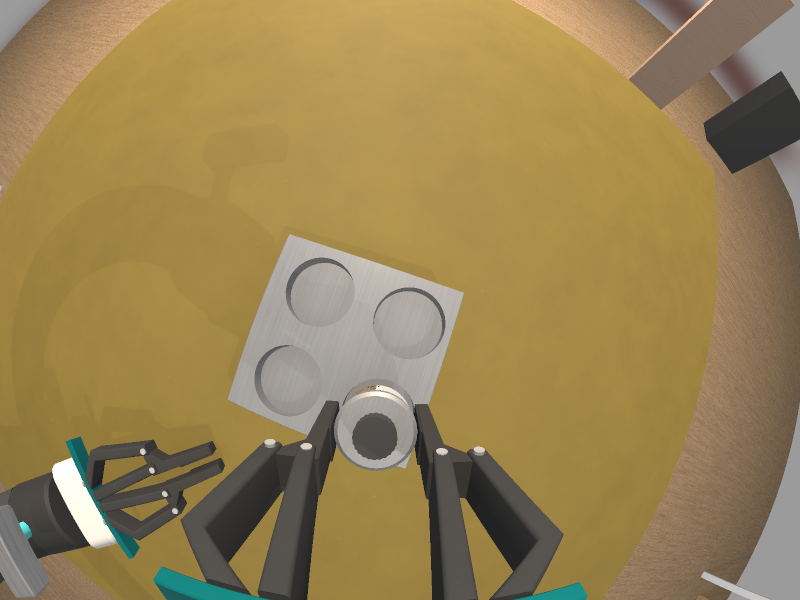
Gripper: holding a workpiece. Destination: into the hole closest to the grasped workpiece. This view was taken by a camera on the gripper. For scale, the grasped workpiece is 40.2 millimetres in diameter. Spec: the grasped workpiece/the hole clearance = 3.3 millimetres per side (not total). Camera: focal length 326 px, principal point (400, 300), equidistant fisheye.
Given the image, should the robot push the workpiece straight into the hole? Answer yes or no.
Yes. It's lined up and straight, so push it straight in.
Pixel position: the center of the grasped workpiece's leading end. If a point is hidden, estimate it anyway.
(377, 416)
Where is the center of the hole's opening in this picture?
(378, 414)
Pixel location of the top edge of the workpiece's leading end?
(377, 387)
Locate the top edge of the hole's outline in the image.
(378, 378)
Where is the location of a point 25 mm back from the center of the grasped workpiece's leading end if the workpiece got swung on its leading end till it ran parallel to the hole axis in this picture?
(376, 423)
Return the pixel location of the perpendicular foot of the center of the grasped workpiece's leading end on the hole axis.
(377, 416)
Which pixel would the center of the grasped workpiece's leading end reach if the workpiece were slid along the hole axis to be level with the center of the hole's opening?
(377, 414)
